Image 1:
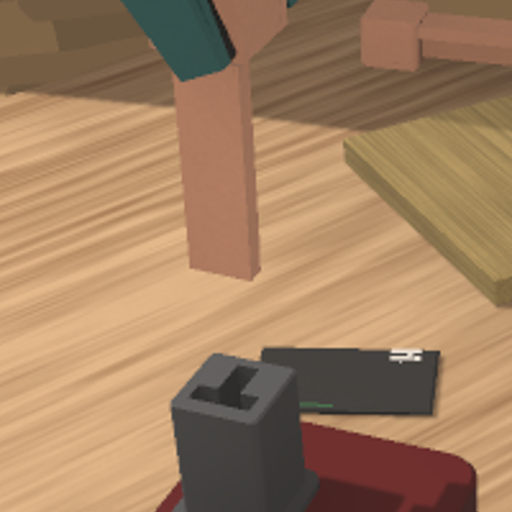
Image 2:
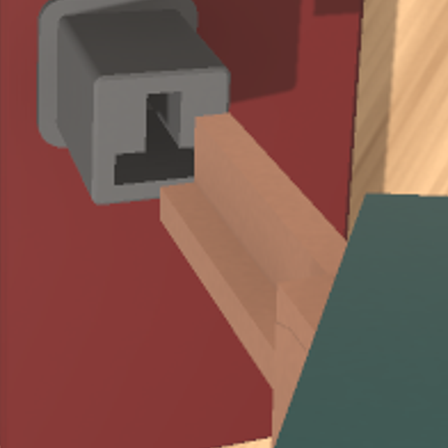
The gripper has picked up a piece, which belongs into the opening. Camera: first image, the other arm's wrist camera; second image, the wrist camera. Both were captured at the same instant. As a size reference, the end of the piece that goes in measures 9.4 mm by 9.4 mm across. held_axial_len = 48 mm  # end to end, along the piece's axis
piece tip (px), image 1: [235, 258]
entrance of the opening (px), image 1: [233, 385]
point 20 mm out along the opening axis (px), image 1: [219, 268]
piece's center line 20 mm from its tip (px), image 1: [226, 131]
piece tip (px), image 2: [211, 163]
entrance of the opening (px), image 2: [162, 137]
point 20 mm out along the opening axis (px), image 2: [216, 220]
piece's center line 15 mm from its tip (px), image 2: [268, 234]
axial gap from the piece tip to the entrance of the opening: 19 mm
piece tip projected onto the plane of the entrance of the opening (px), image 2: [161, 91]
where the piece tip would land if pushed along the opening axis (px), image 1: [247, 366]

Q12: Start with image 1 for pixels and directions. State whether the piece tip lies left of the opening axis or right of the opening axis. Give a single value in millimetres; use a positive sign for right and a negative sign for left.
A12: 2

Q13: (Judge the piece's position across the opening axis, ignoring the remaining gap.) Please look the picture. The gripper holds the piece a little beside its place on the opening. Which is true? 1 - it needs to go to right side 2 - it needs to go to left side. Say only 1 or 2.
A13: 2

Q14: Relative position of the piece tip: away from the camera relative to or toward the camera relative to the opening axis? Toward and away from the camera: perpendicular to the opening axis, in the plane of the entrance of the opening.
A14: away

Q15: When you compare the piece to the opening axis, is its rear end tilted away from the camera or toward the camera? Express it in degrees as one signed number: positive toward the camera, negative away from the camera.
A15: 0.9

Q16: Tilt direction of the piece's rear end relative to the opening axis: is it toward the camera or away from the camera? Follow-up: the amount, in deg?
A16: 0.9° toward

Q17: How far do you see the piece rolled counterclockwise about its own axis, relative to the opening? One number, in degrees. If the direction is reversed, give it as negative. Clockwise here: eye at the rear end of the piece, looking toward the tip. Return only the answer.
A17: 0.9
